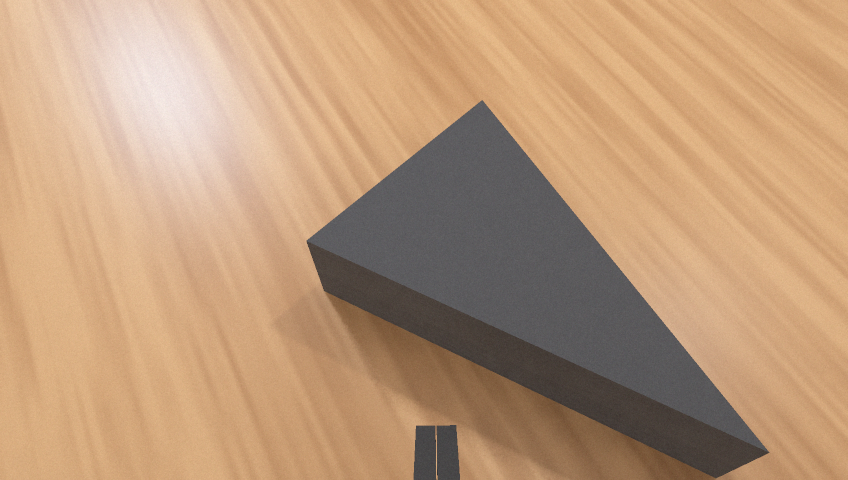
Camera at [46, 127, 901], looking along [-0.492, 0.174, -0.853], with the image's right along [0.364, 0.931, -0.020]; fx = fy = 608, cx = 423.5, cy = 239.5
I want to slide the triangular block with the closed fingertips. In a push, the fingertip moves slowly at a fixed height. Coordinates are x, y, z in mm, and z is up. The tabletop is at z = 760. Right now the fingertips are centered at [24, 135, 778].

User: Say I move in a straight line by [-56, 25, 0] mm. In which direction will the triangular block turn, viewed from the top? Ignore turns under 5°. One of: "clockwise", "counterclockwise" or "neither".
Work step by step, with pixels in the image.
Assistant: The push goes from [436, 468] to [446, 207].
In the image, it goes mostly up.
The center of mass is at [496, 270]. Projected to the push's height, it's at [498, 260].
The push's line passes left of the center of mass.
Pushing up, left of the center of mass, turns it clockwise.
Answer: clockwise

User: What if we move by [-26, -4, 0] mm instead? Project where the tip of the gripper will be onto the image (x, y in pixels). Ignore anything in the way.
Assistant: [371, 356]
